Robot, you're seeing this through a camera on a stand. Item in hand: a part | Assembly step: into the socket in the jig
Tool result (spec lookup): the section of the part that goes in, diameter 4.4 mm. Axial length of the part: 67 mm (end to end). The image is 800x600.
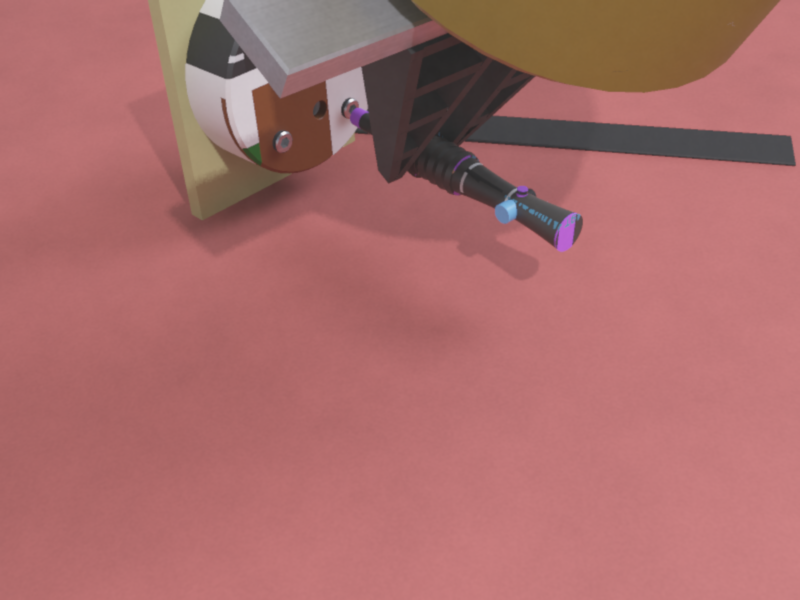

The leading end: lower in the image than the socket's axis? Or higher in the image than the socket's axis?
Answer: higher
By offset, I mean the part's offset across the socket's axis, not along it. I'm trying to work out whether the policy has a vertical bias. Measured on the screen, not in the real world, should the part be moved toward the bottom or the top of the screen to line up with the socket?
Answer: Bottom
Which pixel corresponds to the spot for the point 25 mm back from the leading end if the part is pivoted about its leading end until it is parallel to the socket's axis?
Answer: [433, 146]
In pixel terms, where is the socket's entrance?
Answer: [320, 109]
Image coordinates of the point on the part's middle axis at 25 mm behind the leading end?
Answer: [427, 154]
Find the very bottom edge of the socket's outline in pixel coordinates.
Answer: [317, 118]
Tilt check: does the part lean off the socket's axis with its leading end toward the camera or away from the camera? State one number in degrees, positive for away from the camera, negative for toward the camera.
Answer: 2.5
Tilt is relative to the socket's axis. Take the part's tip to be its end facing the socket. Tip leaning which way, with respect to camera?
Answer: Away from the camera.
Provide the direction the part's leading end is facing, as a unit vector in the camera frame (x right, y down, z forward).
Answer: [-0.66, -0.46, 0.59]
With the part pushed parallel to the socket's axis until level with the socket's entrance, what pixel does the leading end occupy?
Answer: [322, 103]
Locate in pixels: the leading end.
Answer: [356, 116]
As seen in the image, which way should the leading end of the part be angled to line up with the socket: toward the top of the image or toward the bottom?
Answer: bottom
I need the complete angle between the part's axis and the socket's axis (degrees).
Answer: 5.9
